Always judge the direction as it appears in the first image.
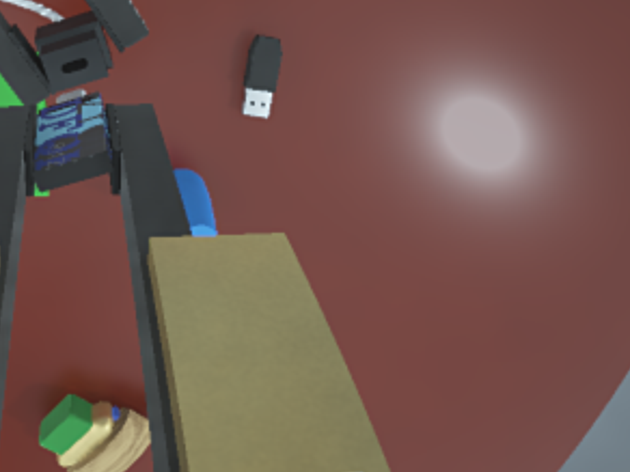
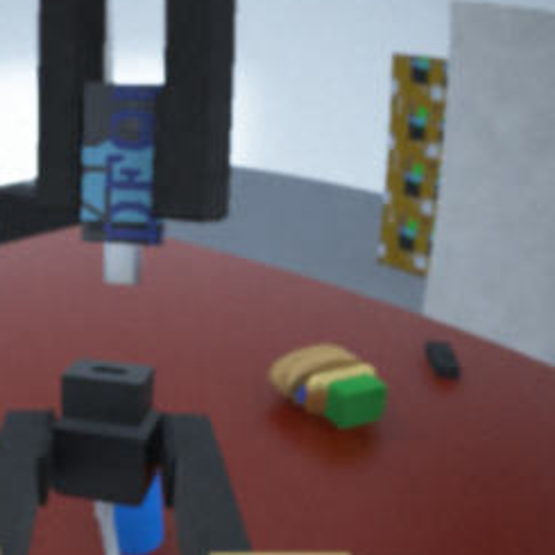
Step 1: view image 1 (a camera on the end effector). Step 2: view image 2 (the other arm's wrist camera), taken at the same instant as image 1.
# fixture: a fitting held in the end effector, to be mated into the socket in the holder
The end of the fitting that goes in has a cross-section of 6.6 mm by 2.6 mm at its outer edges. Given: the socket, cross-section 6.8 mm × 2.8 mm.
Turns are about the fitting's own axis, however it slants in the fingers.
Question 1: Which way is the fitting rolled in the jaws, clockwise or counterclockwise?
counterclockwise

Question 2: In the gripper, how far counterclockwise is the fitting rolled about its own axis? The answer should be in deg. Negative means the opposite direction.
+17.6
